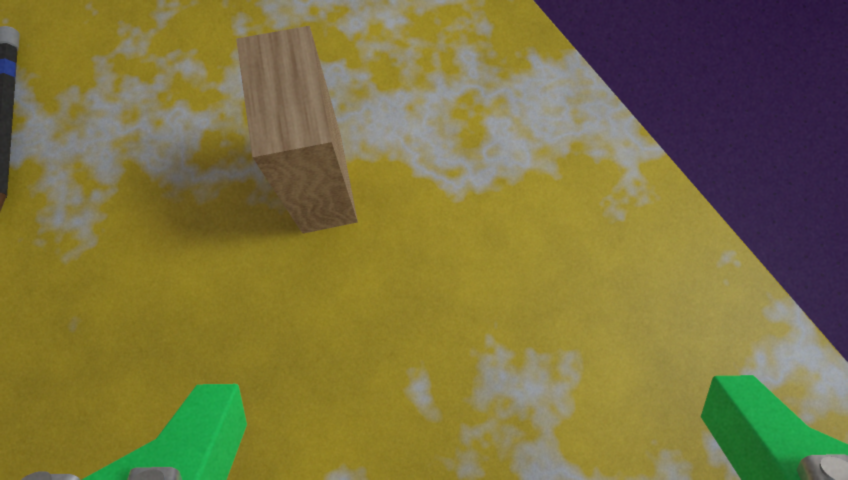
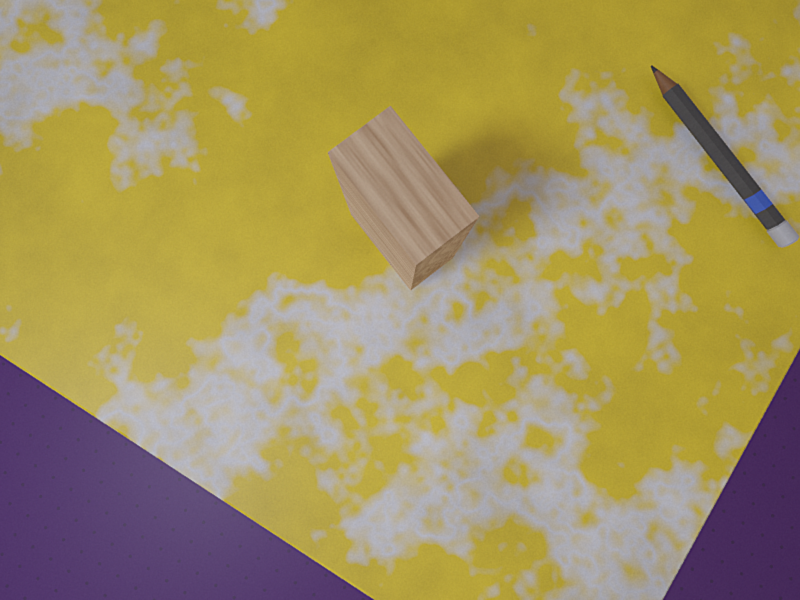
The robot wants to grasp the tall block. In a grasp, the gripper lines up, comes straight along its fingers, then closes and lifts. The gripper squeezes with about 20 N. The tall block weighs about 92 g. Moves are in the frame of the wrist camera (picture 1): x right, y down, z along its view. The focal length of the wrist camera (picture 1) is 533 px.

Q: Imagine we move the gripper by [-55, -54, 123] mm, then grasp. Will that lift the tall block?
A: No.

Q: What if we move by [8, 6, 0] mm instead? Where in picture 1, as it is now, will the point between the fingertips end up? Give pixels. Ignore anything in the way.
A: [523, 433]

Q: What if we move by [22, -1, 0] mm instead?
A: [596, 394]
